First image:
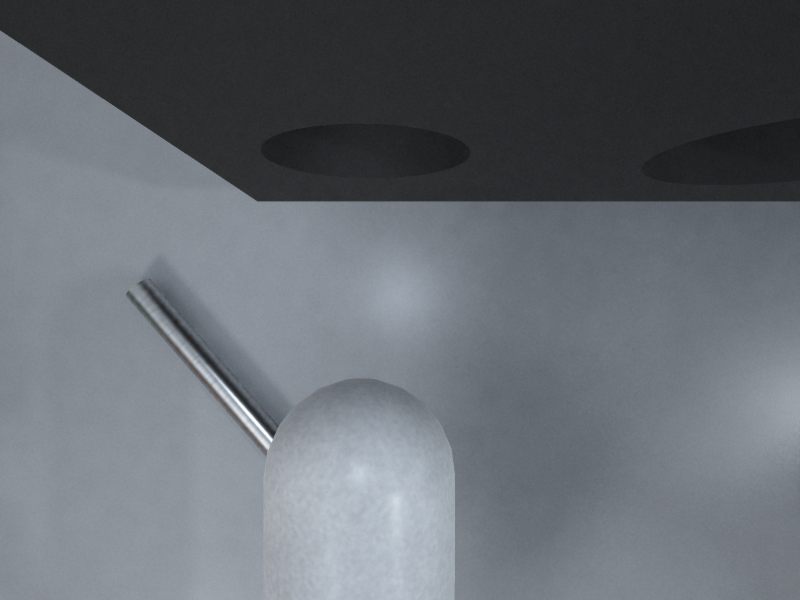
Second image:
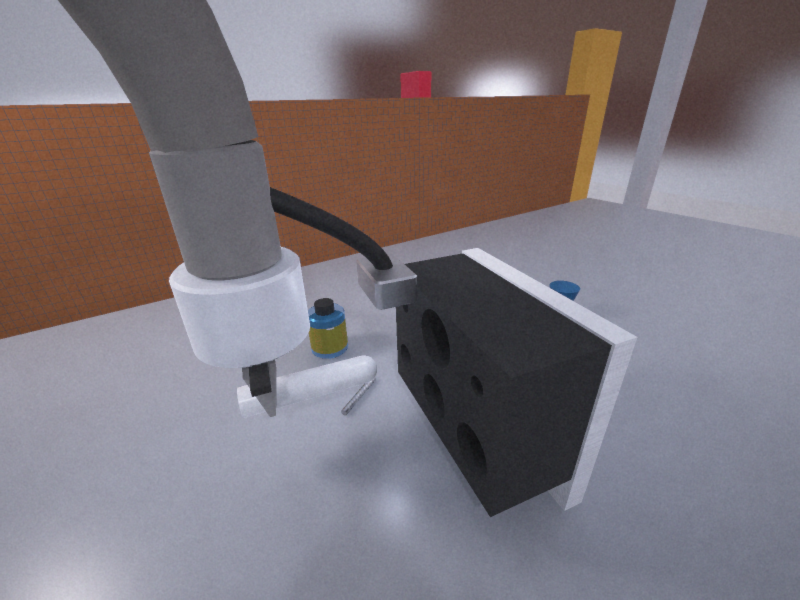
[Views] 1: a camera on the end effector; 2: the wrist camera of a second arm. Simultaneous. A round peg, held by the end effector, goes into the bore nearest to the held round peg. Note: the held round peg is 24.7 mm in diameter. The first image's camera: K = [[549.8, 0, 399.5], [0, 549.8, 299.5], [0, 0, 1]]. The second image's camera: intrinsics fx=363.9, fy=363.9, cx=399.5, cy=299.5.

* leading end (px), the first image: (360, 381)
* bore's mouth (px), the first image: (366, 156)
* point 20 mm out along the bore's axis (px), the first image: (366, 310)
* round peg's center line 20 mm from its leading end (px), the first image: (360, 533)
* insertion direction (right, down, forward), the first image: [0.00, -1.00, -0.01]
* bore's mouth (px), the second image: (406, 357)
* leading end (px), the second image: (376, 365)
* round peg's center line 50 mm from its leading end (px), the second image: (321, 380)
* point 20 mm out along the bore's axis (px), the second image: (386, 363)
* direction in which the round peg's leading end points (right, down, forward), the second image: [0.93, -0.20, 0.32]
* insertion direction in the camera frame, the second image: [0.92, -0.20, 0.32]
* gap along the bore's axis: 29 mm
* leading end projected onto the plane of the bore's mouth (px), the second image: (405, 357)
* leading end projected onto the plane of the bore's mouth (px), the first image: (360, 157)
